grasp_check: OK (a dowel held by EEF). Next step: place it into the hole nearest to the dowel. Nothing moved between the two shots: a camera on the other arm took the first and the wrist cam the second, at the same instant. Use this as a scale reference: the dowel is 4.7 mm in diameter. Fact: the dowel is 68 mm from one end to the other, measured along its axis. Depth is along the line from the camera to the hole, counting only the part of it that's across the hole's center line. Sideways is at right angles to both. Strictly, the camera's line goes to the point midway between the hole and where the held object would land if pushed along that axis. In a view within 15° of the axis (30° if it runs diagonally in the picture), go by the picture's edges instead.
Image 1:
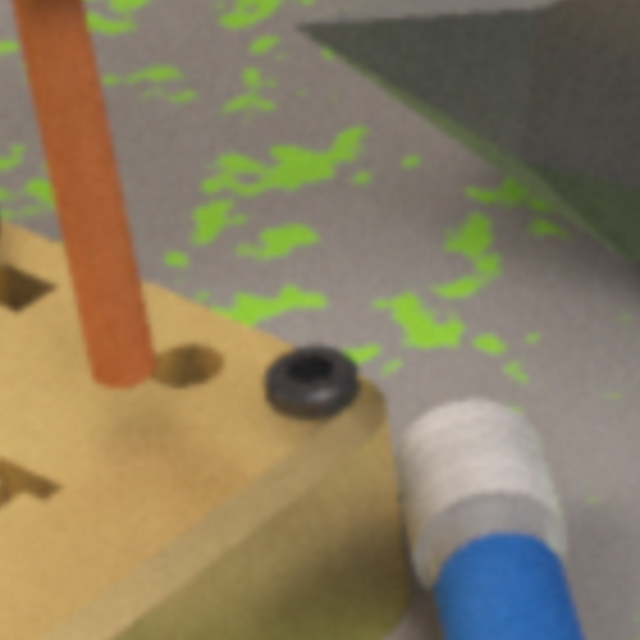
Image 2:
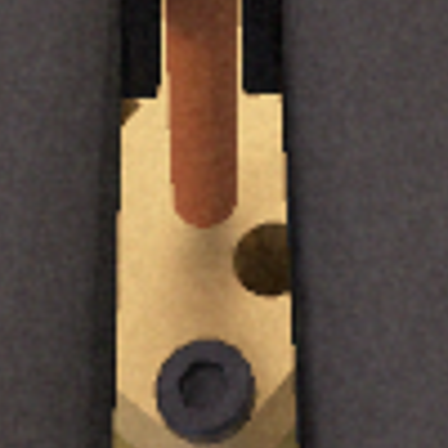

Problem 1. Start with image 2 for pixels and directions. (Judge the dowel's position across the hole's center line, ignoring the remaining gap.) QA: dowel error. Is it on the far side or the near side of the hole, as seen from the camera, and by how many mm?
Far side, 5 mm
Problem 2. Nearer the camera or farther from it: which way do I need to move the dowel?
Nearer the camera.
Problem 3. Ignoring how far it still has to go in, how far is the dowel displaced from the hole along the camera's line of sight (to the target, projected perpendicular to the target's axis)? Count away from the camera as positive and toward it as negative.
+5 mm
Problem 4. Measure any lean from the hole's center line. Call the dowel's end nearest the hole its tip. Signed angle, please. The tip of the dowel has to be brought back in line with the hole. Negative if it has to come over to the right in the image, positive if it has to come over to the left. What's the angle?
-8°
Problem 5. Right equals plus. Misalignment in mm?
-3 mm
